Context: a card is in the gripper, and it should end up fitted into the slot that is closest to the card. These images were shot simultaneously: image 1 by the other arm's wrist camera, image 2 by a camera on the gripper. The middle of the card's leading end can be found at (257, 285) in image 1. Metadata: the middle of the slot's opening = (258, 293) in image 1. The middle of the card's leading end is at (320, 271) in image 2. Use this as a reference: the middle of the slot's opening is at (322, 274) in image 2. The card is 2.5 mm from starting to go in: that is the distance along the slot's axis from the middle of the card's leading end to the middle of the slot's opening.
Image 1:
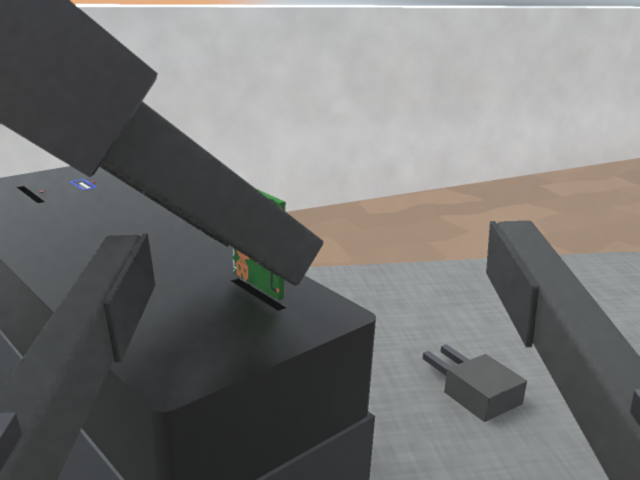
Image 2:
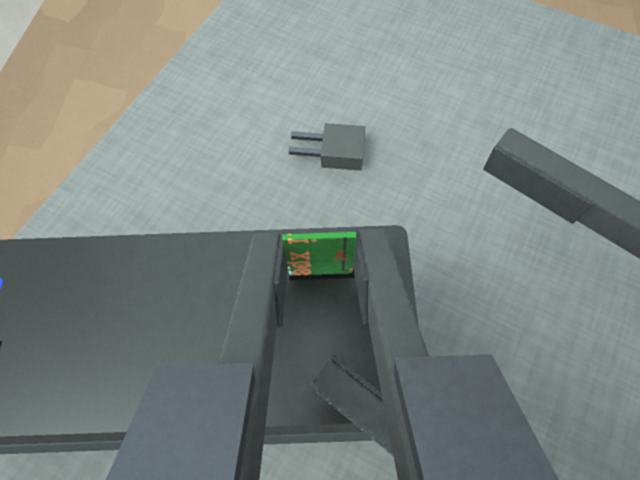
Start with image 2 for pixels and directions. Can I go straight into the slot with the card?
Yes. It's lined up and straight, so slide it straight in.
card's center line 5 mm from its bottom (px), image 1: (257, 271)
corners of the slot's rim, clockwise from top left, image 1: (230, 280), (239, 277), (287, 307), (278, 310)
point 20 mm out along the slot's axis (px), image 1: (258, 235)
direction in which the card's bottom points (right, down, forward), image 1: [-0.04, 0.92, 0.40]
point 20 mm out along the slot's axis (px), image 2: (321, 253)
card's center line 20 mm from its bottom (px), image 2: (319, 250)
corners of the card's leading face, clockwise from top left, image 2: (289, 270), (351, 268), (352, 273), (289, 275)
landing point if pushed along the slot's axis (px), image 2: (320, 274)
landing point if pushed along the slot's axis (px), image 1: (257, 292)
